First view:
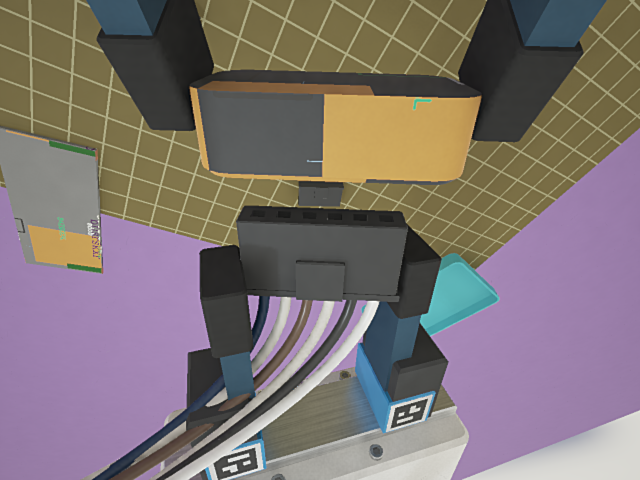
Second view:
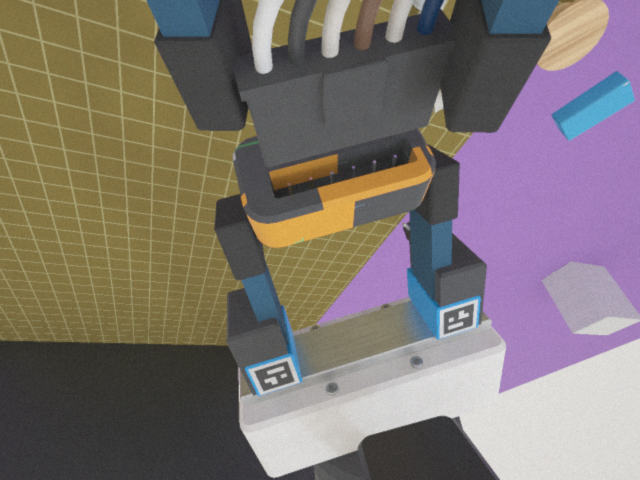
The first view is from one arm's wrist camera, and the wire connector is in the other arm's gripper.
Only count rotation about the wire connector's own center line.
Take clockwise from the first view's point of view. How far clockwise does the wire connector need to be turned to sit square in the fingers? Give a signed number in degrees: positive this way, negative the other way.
-19
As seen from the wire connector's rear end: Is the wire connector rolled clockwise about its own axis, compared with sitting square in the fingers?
no
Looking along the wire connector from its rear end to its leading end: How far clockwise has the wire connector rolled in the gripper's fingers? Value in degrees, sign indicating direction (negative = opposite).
-19
